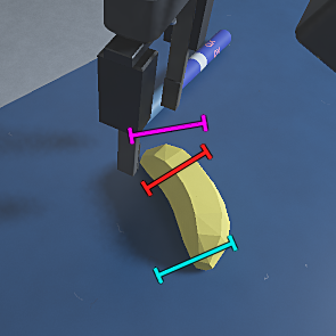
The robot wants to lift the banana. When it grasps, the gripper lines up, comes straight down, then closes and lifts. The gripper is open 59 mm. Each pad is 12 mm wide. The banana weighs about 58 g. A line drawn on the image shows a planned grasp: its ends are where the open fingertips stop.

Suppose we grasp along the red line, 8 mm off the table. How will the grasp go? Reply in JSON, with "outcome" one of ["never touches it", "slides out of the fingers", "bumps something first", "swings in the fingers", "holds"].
{"outcome": "holds"}
